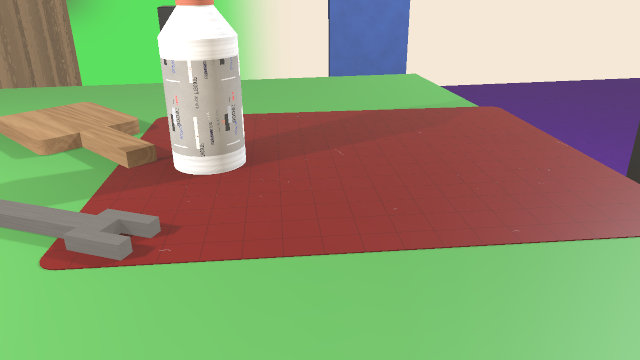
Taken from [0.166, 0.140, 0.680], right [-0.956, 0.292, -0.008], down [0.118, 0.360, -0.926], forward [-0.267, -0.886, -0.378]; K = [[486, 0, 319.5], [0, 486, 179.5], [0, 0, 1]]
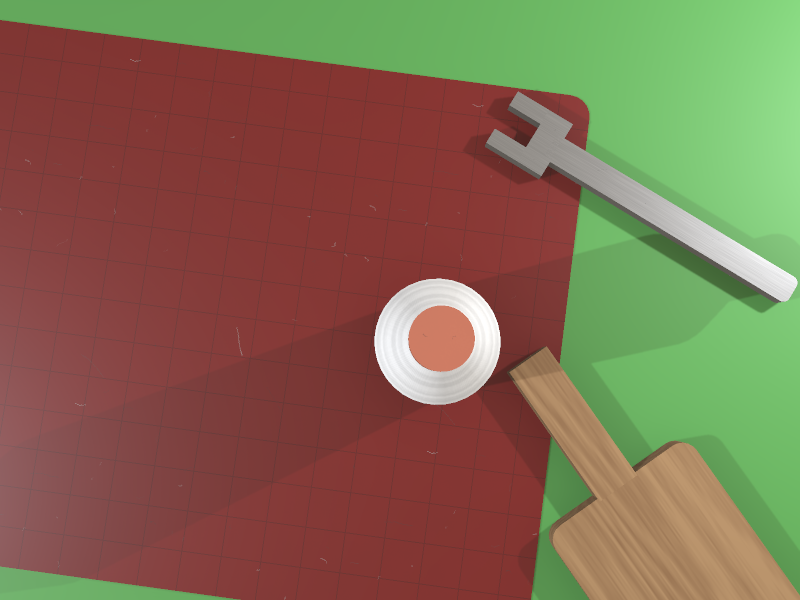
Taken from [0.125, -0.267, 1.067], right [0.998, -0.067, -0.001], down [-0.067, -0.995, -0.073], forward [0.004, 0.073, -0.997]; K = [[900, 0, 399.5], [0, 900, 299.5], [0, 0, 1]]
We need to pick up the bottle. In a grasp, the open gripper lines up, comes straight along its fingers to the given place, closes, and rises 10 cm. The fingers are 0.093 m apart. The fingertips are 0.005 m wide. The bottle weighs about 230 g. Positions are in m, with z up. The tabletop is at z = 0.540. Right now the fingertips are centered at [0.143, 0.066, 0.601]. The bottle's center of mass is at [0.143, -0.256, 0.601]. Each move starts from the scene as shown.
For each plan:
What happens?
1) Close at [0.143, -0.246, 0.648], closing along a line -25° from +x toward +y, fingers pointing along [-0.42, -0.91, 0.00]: It slips out of the fingers as they lift.
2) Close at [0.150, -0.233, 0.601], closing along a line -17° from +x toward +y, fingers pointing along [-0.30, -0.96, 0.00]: It slips out as the fingers close.
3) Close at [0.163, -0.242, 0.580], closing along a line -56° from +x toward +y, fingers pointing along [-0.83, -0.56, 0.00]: A finger catches its edge, and pushes it aside.
